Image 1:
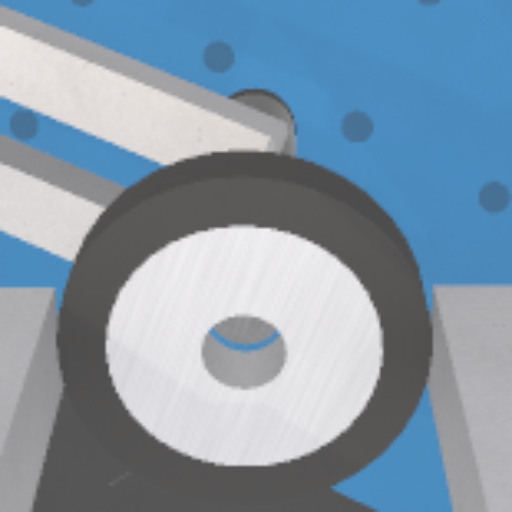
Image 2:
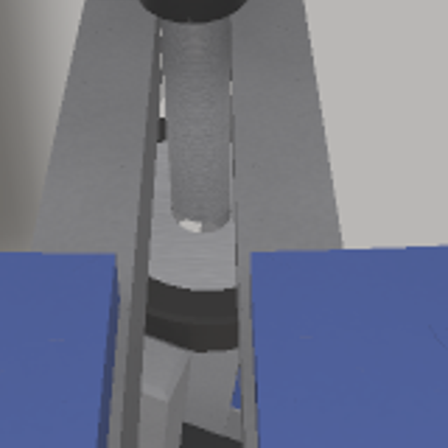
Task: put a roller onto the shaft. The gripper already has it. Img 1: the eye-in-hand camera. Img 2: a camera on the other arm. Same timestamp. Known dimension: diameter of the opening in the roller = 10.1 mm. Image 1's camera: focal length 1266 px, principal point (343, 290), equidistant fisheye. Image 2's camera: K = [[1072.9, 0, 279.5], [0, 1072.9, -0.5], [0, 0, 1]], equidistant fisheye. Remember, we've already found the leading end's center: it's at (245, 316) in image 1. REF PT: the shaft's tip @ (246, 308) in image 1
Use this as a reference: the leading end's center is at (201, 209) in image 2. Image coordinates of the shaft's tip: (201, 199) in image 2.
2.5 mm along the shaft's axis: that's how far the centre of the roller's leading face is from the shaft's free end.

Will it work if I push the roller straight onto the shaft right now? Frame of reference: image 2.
Not yet. Swing the roller's tail end 6° right and 2° towards the camera, pivoting on its leading end. Then guide it straight on.
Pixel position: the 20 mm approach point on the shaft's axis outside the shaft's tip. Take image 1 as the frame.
(243, 374)
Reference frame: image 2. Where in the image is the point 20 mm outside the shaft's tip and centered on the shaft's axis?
(204, 271)
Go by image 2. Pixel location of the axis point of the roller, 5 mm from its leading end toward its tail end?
(199, 227)
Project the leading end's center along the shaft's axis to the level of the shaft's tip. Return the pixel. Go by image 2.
(201, 199)
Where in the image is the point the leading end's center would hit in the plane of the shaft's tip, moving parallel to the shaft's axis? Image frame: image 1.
(246, 308)
